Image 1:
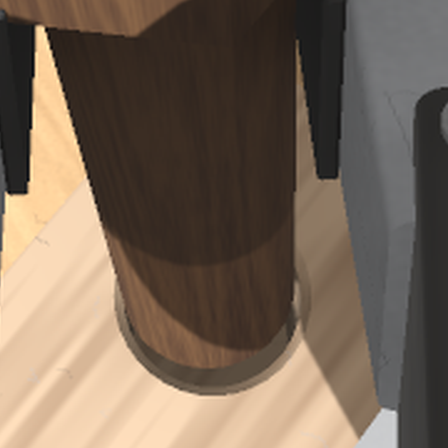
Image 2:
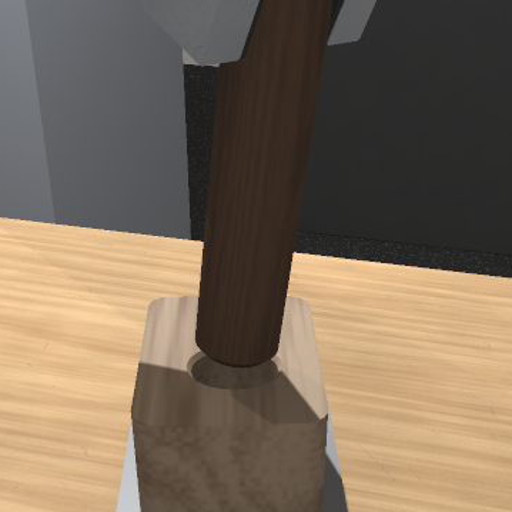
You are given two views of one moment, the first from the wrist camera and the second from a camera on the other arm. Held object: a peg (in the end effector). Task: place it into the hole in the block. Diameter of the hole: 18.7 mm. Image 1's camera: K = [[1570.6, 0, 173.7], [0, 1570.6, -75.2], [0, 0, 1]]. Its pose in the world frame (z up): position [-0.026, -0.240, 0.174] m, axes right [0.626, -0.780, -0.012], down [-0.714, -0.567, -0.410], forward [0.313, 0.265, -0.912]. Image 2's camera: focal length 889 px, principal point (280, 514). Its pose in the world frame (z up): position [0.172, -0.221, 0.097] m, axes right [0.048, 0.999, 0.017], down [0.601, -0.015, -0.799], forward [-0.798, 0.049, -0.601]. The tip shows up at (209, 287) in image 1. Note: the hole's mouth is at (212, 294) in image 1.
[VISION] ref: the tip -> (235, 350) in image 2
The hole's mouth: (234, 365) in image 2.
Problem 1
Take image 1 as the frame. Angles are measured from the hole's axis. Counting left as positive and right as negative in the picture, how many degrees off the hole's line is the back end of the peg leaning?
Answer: 3°
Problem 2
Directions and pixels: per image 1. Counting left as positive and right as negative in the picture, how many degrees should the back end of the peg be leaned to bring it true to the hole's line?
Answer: -3°
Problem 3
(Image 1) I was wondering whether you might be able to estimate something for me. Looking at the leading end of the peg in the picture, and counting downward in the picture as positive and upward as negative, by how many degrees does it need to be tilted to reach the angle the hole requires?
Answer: -7°
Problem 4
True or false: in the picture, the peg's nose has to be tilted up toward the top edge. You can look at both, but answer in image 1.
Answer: True
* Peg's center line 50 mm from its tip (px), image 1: (179, 73)
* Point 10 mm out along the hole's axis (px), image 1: (213, 274)
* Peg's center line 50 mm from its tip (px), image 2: (266, 103)
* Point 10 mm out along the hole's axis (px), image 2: (234, 322)
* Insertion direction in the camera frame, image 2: [-0.02, 0.80, 0.60]
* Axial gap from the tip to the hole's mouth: 3.5 mm
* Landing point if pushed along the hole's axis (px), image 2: (236, 365)
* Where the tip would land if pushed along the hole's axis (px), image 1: (208, 294)
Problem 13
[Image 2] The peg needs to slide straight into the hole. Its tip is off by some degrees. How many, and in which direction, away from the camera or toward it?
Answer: 4 degrees, away from the camera.
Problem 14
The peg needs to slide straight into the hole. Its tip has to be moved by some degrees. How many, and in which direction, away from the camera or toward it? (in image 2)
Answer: 4 degrees, toward the camera.
